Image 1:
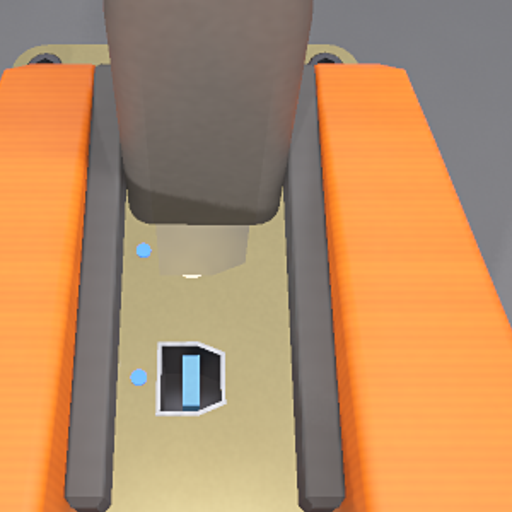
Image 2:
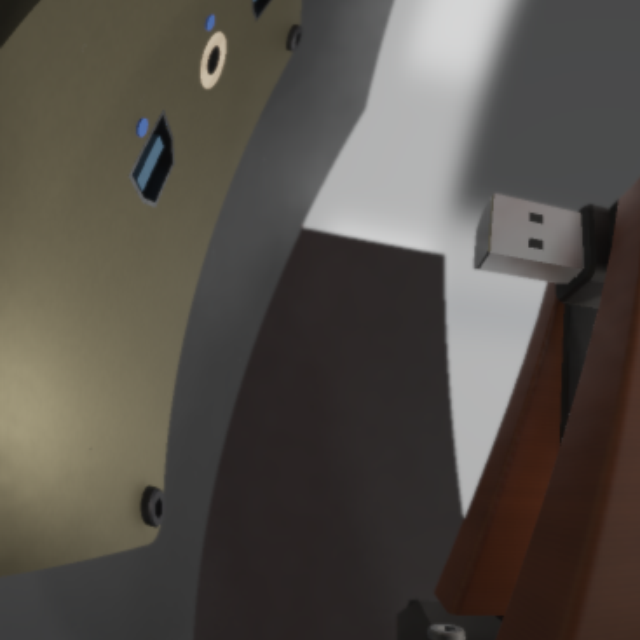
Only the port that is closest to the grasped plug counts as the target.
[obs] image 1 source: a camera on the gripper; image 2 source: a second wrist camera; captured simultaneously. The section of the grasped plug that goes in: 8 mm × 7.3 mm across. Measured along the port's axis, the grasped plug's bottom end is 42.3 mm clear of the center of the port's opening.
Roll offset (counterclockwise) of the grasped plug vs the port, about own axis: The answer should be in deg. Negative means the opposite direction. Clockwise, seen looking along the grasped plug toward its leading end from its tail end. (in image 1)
0

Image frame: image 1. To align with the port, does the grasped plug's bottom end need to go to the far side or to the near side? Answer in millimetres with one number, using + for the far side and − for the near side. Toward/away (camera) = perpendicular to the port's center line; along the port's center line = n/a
0

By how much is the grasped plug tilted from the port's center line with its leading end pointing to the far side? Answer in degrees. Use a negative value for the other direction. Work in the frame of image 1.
0
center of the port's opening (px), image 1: [191, 378]
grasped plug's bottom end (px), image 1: [202, 234]
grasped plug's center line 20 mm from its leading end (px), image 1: [205, 106]
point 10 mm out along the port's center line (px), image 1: [189, 353]
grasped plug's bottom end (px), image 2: [481, 235]
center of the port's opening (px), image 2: [155, 163]
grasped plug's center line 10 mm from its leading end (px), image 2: [556, 250]
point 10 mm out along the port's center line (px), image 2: [224, 177]
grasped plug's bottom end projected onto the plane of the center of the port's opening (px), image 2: [159, 171]
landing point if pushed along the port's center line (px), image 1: [203, 377]
